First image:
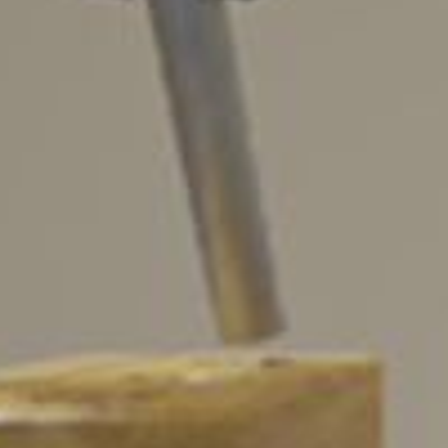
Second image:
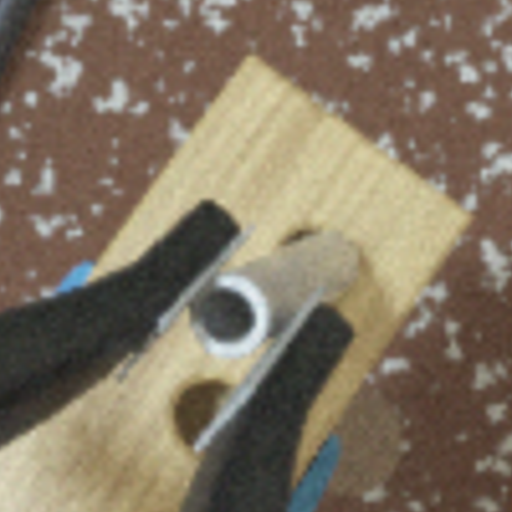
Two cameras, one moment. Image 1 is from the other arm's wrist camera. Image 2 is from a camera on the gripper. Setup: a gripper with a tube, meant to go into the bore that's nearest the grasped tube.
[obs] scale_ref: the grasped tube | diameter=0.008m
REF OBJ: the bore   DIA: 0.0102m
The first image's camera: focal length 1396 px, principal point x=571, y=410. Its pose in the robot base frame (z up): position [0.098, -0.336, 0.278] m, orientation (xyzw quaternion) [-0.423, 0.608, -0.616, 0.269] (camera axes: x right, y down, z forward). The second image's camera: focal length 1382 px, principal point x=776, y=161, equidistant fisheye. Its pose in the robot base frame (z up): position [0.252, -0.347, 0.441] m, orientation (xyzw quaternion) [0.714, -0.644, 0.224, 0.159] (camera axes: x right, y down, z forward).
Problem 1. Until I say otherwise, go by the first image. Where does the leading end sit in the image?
x=253, y=331

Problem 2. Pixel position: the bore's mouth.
x=239, y=362

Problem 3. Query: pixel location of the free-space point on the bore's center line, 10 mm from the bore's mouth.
x=237, y=274

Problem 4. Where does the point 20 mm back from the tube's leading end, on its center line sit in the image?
x=218, y=161

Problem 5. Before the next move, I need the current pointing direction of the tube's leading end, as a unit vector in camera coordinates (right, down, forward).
[0.09, 0.91, 0.41]

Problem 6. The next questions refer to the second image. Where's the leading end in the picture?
x=329, y=262

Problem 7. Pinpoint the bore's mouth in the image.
x=314, y=265

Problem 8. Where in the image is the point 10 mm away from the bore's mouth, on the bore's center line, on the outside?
x=319, y=256

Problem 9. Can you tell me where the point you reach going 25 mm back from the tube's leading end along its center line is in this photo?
x=286, y=284

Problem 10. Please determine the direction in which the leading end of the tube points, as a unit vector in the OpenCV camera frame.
[-0.13, -0.03, 0.99]

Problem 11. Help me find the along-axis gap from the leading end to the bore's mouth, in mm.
3.4

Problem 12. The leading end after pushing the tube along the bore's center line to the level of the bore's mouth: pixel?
x=327, y=264

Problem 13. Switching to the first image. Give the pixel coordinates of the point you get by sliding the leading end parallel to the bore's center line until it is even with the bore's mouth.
x=253, y=361

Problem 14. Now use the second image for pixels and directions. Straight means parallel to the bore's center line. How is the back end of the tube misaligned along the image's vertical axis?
Tilted down

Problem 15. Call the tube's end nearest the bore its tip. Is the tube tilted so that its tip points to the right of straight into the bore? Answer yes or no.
yes
